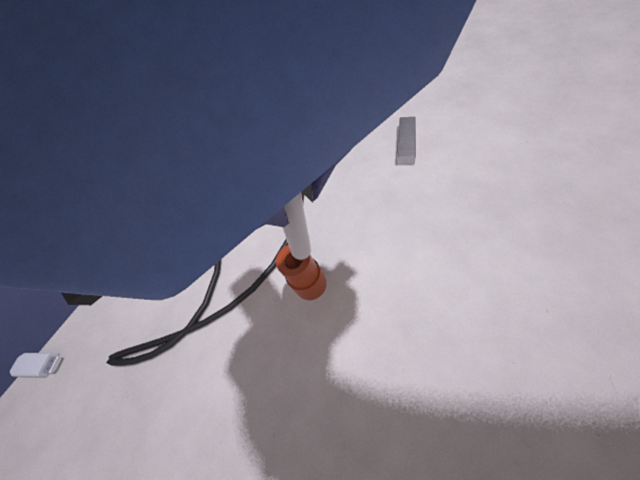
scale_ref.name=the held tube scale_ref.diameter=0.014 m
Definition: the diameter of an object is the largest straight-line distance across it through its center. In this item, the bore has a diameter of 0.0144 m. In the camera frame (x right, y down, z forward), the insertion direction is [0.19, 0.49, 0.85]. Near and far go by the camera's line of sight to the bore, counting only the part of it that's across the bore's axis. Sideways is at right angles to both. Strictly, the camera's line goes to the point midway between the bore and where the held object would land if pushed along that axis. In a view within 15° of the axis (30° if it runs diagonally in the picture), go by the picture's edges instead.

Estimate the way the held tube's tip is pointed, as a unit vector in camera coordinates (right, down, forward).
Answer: [0.04, 0.48, 0.88]
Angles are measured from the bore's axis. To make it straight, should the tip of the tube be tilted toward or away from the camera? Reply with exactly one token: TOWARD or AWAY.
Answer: TOWARD
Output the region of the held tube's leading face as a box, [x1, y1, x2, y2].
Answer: [291, 241, 311, 259]
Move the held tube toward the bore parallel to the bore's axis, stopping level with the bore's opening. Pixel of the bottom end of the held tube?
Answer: [306, 257]
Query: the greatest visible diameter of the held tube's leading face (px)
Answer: 20 px
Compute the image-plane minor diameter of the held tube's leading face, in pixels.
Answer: 18 px
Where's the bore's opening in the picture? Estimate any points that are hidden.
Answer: [292, 259]
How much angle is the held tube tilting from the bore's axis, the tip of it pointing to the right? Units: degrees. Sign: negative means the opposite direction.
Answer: -7
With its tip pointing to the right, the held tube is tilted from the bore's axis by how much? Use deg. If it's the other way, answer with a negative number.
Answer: -7
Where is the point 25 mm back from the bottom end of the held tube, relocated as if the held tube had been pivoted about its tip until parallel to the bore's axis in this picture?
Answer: [290, 231]
